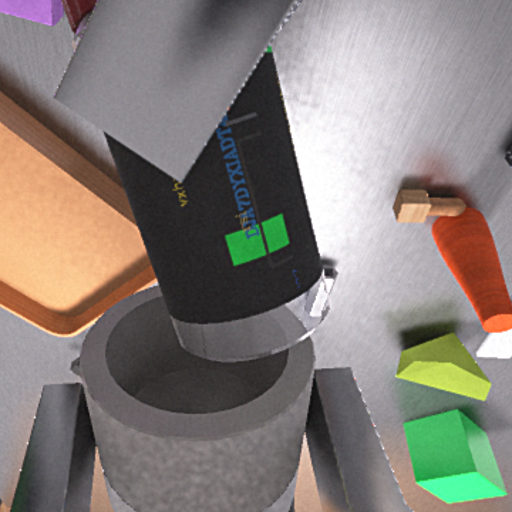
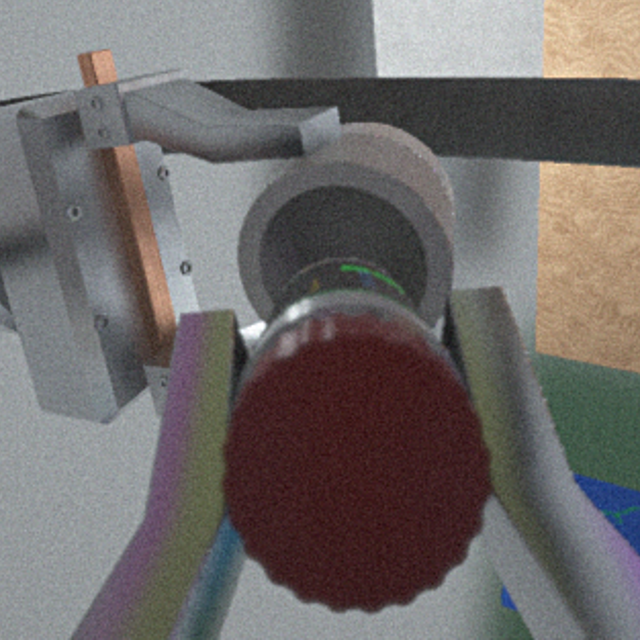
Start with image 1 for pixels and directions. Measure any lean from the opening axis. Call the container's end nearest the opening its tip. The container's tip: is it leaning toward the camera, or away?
toward
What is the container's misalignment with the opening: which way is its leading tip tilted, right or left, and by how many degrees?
Right, 17 degrees
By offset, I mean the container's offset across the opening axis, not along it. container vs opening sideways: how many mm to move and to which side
13 mm, left
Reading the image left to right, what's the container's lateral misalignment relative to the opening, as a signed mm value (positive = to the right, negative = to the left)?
+13 mm
